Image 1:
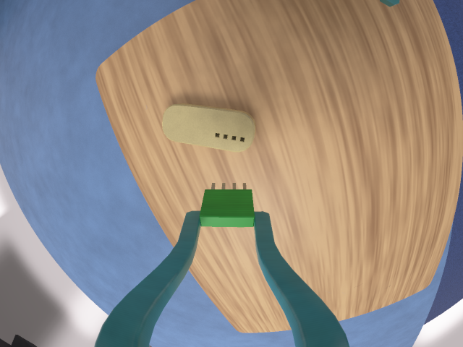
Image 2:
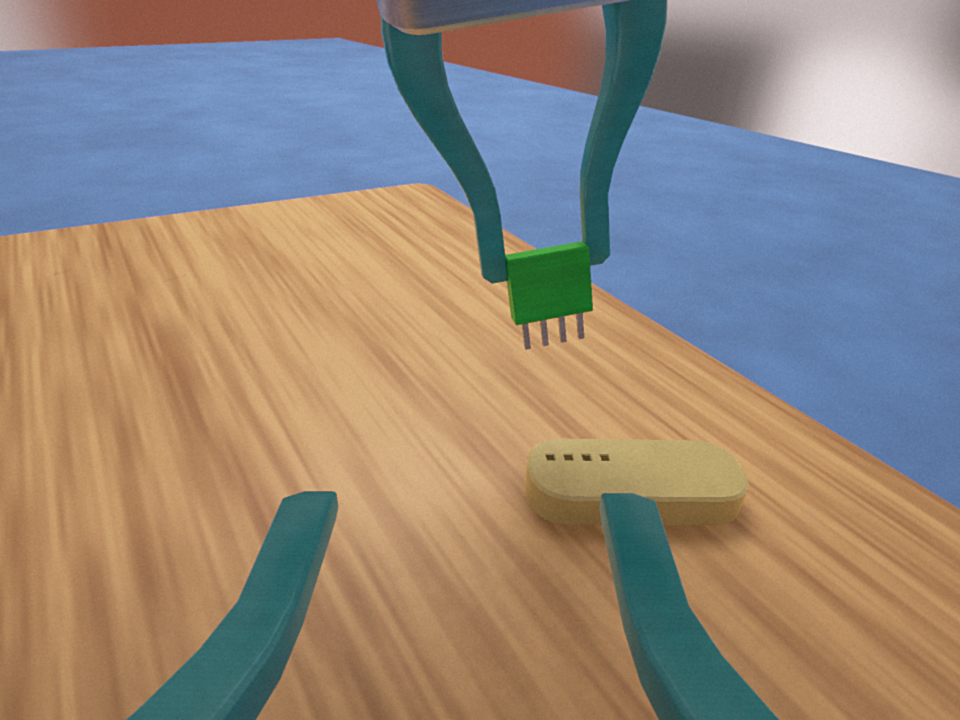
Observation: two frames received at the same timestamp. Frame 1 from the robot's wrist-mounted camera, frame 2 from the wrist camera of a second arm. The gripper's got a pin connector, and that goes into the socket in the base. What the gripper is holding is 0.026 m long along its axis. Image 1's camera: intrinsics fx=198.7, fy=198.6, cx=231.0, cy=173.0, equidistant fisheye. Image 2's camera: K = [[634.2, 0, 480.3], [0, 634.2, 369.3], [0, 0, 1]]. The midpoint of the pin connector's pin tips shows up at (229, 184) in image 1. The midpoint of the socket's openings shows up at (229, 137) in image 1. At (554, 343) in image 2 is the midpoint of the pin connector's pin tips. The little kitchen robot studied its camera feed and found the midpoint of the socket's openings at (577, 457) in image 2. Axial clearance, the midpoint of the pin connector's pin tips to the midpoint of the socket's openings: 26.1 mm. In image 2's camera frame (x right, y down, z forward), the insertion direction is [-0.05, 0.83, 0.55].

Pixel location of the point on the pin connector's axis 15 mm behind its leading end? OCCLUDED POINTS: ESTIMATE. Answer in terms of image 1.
(227, 203)
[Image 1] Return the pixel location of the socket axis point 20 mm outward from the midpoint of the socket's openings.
(222, 145)
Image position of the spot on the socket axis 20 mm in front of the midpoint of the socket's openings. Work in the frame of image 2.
(588, 398)
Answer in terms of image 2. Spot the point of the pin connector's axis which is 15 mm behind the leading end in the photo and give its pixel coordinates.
(549, 291)
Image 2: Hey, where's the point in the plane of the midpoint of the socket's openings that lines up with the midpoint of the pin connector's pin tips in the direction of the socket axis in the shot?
(544, 418)
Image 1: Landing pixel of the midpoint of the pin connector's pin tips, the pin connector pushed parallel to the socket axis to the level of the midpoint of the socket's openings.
(237, 166)
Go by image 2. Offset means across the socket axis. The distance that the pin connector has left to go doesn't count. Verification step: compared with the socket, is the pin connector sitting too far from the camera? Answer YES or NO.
YES
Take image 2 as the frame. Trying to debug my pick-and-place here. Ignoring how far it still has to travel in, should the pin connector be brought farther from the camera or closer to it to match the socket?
Closer
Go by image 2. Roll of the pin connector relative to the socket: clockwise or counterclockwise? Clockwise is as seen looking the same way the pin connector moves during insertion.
counterclockwise
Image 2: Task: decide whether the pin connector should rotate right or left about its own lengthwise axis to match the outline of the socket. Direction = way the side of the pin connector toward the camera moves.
left
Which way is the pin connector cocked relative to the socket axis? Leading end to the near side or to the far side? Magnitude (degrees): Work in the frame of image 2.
6° to the near side
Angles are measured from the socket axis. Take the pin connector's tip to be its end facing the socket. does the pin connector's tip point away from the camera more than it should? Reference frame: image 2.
no
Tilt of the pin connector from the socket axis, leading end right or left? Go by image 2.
right
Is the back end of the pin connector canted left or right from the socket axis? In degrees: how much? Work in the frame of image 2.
12° left
